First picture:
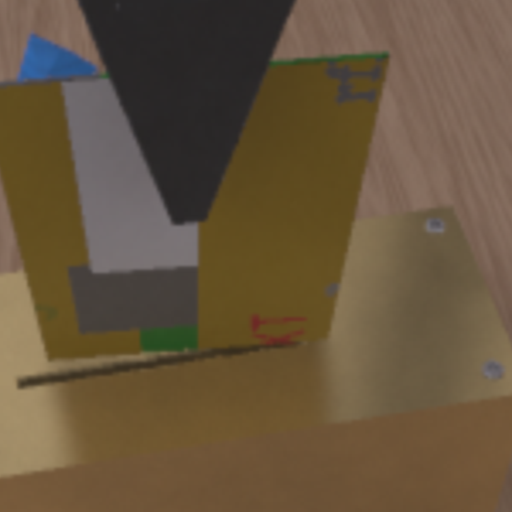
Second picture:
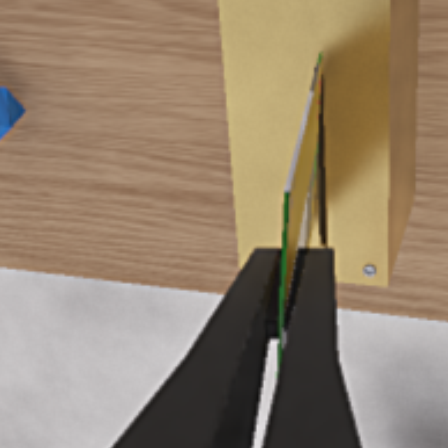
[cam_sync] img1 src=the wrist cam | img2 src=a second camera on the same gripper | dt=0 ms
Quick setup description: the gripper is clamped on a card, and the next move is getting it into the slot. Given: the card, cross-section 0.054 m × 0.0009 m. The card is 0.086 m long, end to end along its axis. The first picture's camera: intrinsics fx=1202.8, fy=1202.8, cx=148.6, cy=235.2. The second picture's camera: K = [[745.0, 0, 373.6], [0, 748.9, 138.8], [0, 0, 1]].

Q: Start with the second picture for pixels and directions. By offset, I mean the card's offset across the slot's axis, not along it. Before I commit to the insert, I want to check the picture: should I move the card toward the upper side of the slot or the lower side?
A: Move it toward the lower side in the picture.

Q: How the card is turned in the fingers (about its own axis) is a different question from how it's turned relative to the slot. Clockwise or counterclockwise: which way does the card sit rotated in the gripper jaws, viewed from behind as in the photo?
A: Clockwise

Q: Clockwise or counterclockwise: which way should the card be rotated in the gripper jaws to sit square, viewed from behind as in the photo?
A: Counterclockwise

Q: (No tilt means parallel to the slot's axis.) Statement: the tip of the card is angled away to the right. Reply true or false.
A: false

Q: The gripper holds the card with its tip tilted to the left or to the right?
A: The tip is tilted to the left.

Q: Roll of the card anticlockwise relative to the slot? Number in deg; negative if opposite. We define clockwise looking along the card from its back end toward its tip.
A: -4.7
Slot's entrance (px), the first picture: [160, 360]
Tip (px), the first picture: [187, 348]
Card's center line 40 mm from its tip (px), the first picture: [186, 244]
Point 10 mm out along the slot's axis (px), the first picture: [157, 329]
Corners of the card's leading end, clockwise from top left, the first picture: [54, 356], [320, 336], [320, 340], [54, 361]
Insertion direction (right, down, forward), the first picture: [0.07, 0.65, 0.75]
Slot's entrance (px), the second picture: [321, 161]
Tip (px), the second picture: [315, 144]
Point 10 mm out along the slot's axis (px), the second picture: [312, 176]
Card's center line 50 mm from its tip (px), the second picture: [299, 230]
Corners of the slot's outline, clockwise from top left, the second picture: [315, 71], [321, 71], [326, 243], [321, 243]
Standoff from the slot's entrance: 0.8 mm
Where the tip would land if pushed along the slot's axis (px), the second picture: [316, 143]
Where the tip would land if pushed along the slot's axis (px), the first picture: [188, 351]

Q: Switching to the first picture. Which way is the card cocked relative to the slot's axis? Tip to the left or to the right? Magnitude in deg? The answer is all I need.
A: Left, 1.3 degrees
